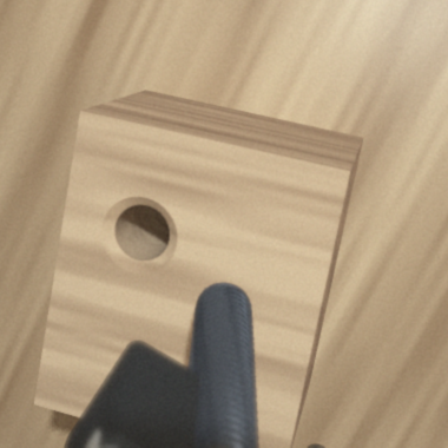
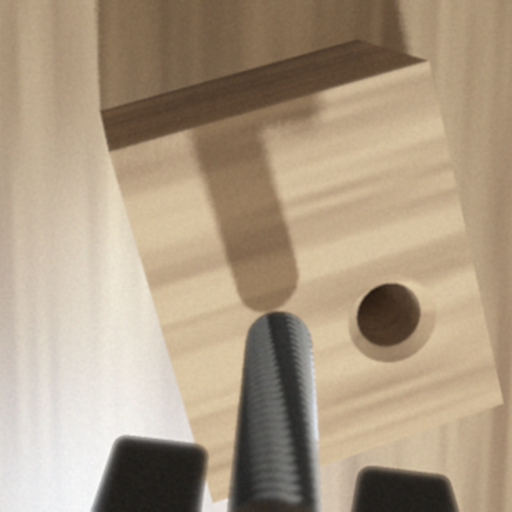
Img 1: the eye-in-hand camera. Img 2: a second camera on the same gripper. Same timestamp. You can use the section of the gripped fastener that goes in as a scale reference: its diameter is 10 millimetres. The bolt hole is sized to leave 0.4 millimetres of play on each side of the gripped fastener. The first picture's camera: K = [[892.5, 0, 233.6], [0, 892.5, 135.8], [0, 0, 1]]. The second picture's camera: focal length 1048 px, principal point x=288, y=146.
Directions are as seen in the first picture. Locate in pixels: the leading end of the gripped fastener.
x=223, y=307
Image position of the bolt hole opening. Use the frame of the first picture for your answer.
x=139, y=235
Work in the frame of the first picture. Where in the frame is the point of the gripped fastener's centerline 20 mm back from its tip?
x=222, y=360
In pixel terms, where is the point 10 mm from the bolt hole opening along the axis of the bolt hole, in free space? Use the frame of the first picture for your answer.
x=121, y=250
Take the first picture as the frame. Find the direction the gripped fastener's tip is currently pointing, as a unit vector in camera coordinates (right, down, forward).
[0.00, -0.21, 0.98]
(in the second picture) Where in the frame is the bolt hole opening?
x=392, y=318
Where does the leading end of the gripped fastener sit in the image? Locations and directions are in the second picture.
x=278, y=341
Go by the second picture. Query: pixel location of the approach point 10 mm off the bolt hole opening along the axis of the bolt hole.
x=412, y=341
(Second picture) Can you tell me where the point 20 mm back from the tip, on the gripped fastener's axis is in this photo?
x=277, y=402
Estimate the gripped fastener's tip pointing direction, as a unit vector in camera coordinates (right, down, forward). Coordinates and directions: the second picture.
[0.00, -0.21, 0.98]
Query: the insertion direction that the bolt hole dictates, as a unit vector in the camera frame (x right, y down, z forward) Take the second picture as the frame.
[-0.21, -0.18, 0.96]
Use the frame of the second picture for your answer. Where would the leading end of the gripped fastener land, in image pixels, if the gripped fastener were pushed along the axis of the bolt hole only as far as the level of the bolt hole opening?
x=267, y=320
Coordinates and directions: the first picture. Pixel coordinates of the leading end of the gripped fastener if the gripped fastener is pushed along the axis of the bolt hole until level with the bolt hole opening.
x=233, y=292
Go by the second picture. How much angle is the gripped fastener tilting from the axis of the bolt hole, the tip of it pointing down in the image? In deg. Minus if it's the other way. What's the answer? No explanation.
-2
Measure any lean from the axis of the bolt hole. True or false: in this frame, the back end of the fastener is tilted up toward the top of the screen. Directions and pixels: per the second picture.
False
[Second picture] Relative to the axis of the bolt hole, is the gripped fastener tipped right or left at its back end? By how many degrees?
12° left
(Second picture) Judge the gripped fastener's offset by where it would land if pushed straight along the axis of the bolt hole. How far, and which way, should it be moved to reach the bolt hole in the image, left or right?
20.2 mm right
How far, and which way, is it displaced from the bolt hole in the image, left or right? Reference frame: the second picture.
20.2 mm left
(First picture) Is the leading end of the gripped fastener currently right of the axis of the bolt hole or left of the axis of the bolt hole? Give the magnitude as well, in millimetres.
17.8 mm right
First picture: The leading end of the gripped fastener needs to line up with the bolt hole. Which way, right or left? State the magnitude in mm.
17.8 mm left
